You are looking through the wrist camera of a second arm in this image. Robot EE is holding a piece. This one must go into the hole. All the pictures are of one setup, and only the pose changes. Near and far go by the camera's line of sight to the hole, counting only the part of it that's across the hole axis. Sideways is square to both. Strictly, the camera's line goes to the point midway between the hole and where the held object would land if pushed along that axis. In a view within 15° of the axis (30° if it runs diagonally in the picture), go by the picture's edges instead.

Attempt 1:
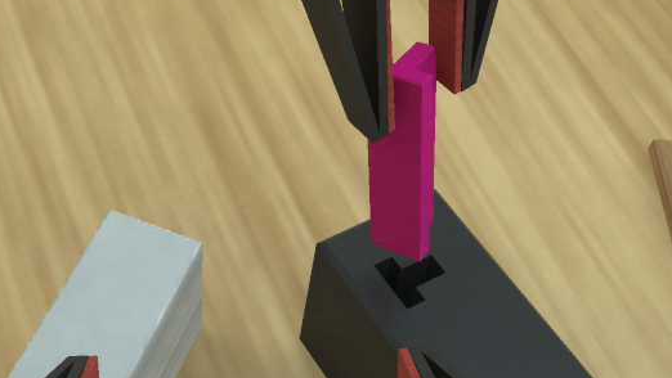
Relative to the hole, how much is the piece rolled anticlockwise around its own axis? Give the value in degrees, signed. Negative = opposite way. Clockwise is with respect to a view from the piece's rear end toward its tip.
23.4

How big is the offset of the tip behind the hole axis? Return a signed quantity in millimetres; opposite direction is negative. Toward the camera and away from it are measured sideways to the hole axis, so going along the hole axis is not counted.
2.6

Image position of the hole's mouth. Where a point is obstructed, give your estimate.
[414, 275]

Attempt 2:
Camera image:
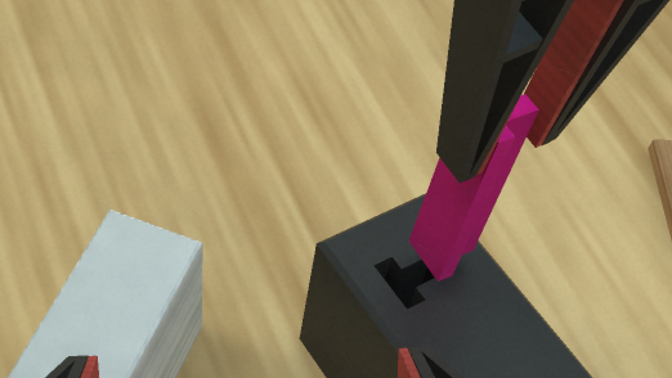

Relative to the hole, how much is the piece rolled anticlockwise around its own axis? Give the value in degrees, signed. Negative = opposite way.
-2.8

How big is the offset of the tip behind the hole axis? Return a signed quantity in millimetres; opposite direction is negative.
4.7

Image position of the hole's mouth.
[414, 275]

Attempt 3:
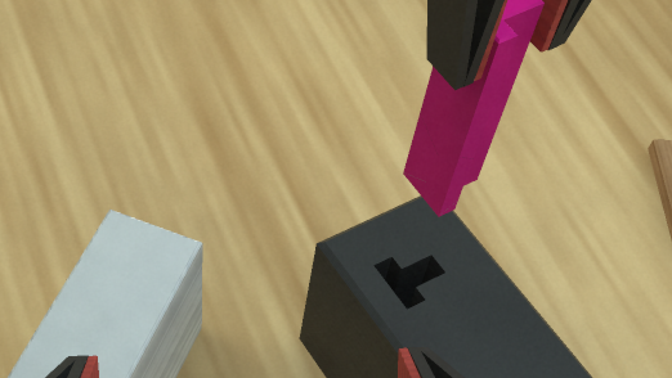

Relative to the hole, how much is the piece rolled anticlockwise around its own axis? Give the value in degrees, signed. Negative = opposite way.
0.0

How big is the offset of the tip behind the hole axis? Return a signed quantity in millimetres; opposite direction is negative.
0.0

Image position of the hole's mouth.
[414, 275]

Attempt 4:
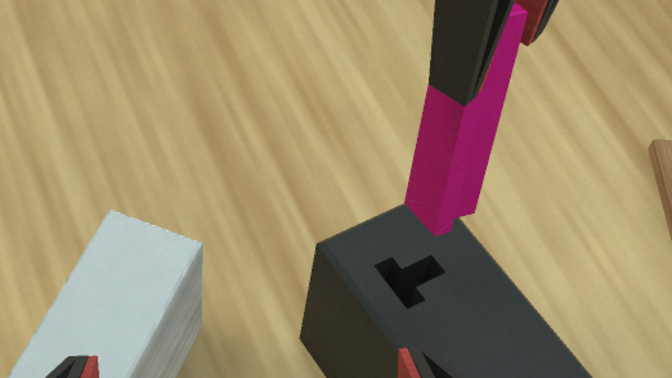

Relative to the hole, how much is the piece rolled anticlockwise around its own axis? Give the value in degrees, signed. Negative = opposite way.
-7.5

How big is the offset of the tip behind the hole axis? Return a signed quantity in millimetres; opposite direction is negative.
1.6

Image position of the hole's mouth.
[414, 275]

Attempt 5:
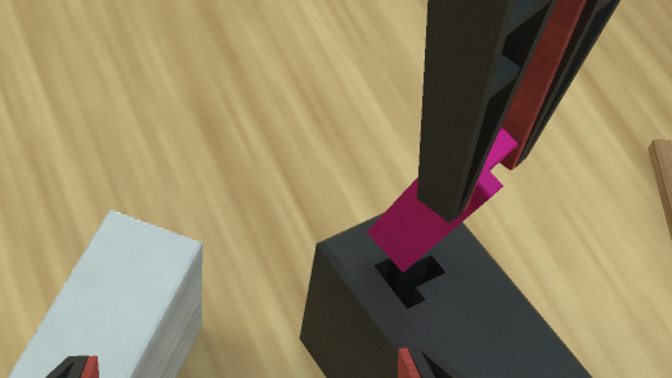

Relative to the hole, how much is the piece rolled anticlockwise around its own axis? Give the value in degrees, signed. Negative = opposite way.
14.5

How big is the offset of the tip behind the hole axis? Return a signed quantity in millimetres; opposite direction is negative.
4.2

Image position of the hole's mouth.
[414, 275]

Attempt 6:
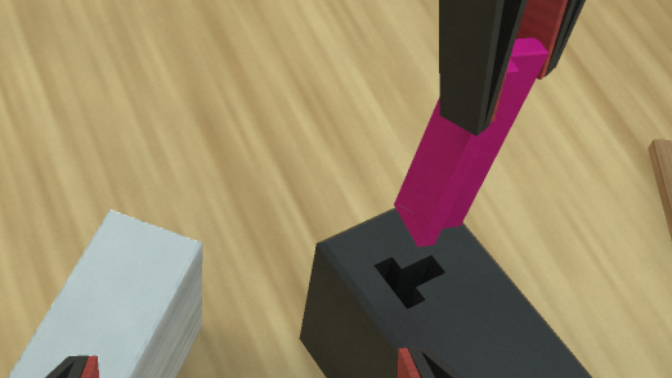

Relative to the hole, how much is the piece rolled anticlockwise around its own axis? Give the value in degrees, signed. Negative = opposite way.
-11.4

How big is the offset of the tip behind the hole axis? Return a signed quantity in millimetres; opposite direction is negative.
0.3

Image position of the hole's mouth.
[414, 275]

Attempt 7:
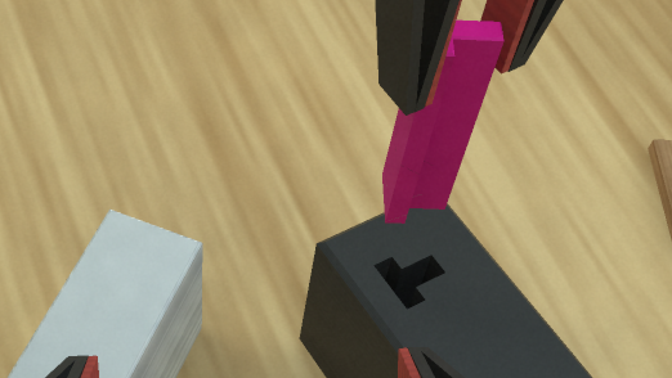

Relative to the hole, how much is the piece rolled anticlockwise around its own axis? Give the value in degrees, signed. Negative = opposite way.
-31.1

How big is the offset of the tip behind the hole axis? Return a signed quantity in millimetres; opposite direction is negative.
-2.1

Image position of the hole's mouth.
[414, 275]
